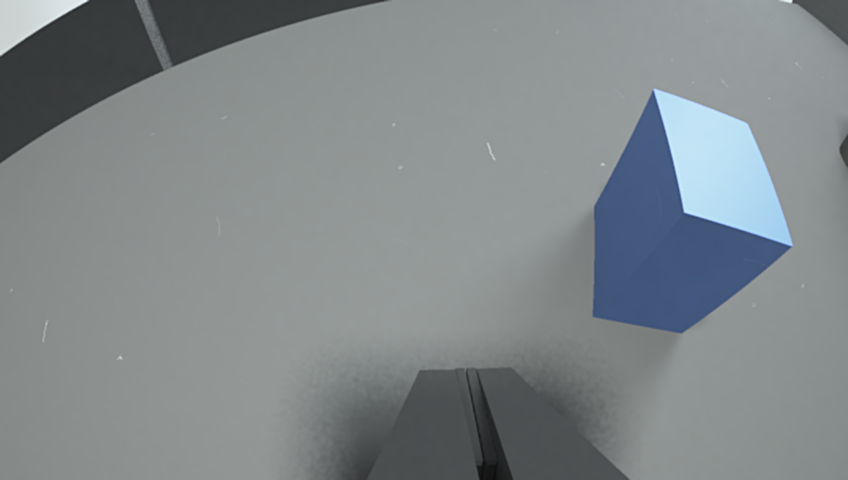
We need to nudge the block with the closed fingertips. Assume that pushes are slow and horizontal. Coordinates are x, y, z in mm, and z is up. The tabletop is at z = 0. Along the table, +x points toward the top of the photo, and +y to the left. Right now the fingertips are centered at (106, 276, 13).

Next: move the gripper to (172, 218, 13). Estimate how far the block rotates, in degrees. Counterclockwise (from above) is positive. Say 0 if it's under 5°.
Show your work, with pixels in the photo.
The push goes from (463, 397) to (626, 174).
In the photo, it goes mostly up.
The center of mass is at (676, 221). Projected to the push's height, it's at (656, 244).
The push's line passes left of the center of mass.
Pushing up, left of the center of mass, turns it clockwise.
Answer: -38
